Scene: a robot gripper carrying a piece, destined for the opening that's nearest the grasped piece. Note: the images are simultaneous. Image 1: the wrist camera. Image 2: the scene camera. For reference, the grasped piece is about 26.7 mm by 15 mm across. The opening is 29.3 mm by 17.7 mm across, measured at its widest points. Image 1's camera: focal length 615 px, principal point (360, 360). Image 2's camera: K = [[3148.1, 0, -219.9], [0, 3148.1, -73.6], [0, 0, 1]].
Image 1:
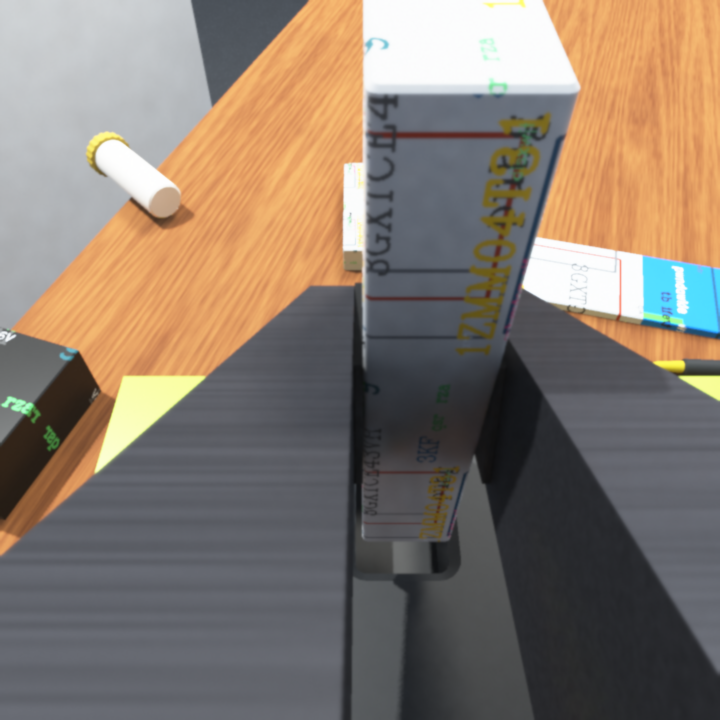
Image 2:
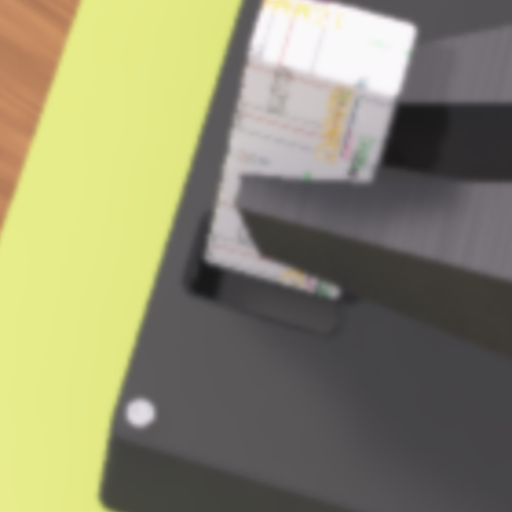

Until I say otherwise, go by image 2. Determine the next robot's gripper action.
It's lined up and straight, so guide it straight in.
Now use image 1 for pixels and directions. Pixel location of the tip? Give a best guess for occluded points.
(402, 472)
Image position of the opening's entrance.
(399, 495)
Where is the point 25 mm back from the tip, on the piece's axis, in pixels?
(411, 393)
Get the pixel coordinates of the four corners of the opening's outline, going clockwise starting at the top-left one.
(355, 432), (438, 432), (451, 569), (354, 569)
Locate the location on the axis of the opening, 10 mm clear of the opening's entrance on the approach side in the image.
(402, 471)
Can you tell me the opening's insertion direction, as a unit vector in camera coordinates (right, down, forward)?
[0.00, 0.62, 0.78]
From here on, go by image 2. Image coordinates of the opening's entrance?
(271, 272)
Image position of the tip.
(280, 248)
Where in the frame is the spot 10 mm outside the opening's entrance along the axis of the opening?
(277, 249)
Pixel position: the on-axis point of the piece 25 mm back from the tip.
(295, 187)
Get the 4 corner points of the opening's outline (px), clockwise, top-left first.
(211, 214), (354, 255), (333, 331), (189, 288)
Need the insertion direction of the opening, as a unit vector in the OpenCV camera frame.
[0.02, 0.54, 0.84]
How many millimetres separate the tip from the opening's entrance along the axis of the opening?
11 mm
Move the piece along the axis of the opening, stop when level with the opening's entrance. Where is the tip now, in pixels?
(274, 272)
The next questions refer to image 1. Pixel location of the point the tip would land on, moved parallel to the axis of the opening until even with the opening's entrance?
(399, 498)
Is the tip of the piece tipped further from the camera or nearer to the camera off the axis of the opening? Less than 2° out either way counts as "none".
none
